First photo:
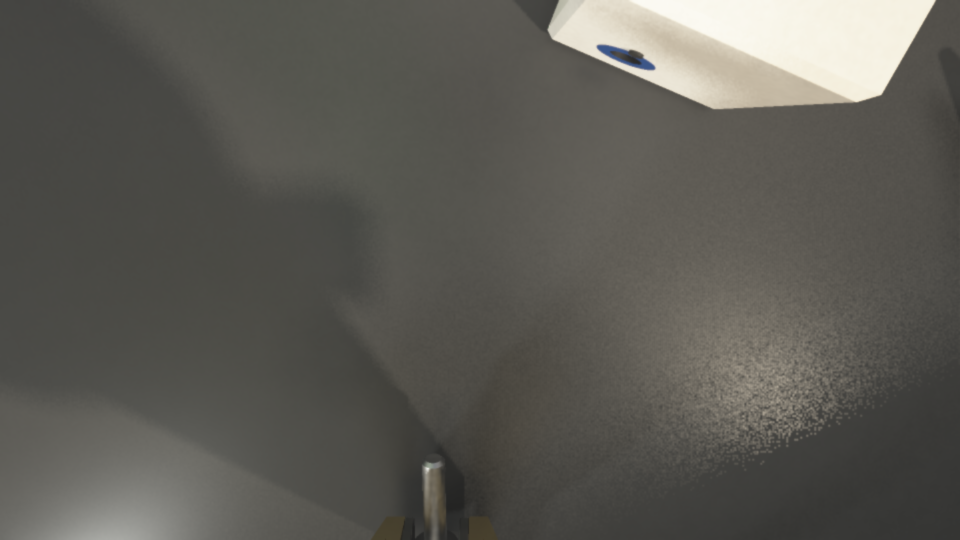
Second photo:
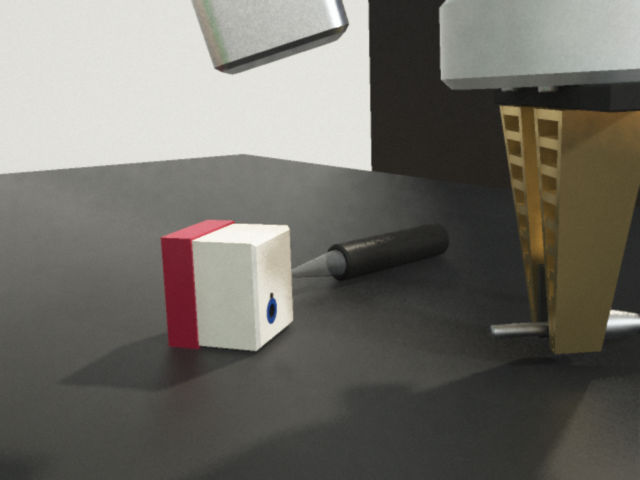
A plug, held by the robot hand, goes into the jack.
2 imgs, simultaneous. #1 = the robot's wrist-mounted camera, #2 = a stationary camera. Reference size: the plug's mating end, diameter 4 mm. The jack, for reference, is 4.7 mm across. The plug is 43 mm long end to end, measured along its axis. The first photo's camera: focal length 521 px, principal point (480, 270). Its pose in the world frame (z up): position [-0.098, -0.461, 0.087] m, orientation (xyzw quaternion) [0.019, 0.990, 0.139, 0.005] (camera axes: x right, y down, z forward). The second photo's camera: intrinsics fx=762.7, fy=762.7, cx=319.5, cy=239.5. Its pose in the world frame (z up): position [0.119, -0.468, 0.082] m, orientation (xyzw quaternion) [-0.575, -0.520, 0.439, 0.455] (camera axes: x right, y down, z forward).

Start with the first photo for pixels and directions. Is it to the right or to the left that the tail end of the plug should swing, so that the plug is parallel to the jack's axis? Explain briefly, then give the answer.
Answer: Leading end at (433, 458)
10 mm back along its center line: (434, 507)
If it were straight, that would be at (413, 503)
The difference has a component of 20.7 px to the right
At about 5.68 px/mm, that's 20.7 / 5.68 = 3.6 mm
Its tail end leans asin(3.6 / 10) = 21° that way, so its leading end points to the left
Answer: left
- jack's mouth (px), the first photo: (625, 57)
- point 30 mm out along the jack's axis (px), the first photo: (538, 255)
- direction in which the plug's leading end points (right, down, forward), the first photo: [0.00, -0.97, -0.25]
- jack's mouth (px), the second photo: (271, 310)
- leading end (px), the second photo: (490, 332)
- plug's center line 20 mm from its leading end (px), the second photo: (559, 327)
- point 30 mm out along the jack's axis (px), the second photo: (361, 317)
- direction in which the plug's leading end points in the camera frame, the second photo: [-1.00, 0.06, -0.02]
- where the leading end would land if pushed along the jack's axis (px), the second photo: (268, 315)
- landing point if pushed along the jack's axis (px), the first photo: (608, 51)
